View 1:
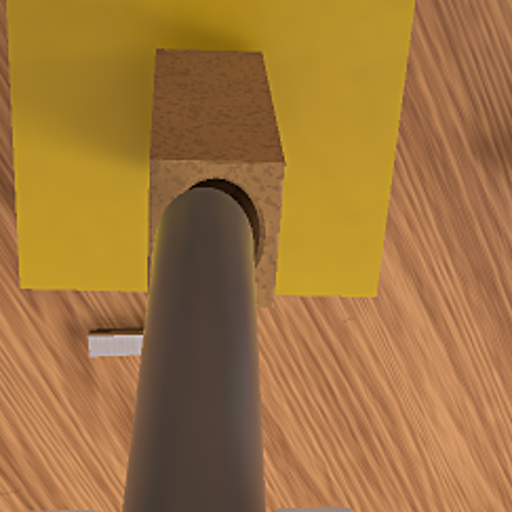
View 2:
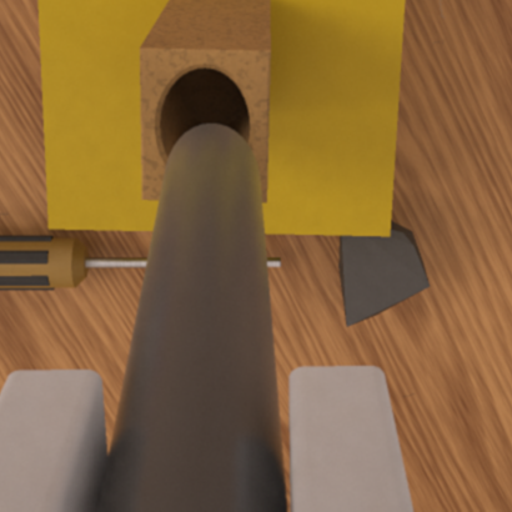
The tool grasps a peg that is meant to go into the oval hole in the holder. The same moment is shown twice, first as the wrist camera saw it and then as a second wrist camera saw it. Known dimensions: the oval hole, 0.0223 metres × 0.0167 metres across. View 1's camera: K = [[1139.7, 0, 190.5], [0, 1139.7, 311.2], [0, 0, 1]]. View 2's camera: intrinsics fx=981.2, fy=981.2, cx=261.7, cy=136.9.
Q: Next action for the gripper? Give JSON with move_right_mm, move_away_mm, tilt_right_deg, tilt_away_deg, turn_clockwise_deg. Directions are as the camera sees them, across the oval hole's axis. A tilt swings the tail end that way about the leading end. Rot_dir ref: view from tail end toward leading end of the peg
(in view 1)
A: {"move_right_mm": 1.8, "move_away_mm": 5.8, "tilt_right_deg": 2, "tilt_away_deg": 0, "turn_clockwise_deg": 2}
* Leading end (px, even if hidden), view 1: (204, 245)
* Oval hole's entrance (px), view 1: (213, 237)
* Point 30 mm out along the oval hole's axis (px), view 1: (219, 322)
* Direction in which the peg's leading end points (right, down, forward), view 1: [0.03, -0.50, 0.87]
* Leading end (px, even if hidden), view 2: (212, 183)
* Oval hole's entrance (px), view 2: (204, 127)
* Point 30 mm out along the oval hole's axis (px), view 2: (192, 182)
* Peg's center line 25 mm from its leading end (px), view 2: (209, 241)
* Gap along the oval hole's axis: 15 mm
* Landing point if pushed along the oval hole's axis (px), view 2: (216, 157)
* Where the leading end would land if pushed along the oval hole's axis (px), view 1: (202, 208)
